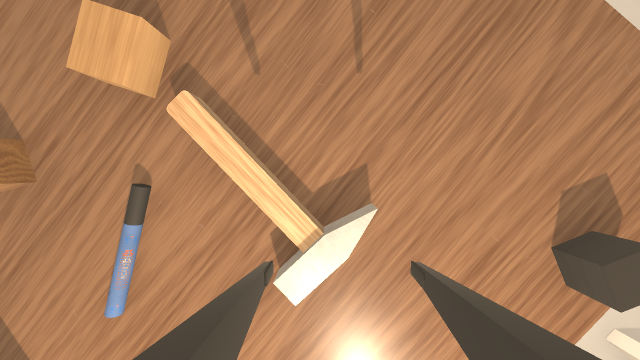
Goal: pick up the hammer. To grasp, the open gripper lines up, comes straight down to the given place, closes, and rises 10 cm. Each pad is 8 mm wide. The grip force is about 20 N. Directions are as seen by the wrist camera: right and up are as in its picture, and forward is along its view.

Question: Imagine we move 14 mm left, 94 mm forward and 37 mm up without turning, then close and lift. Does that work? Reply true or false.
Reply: false
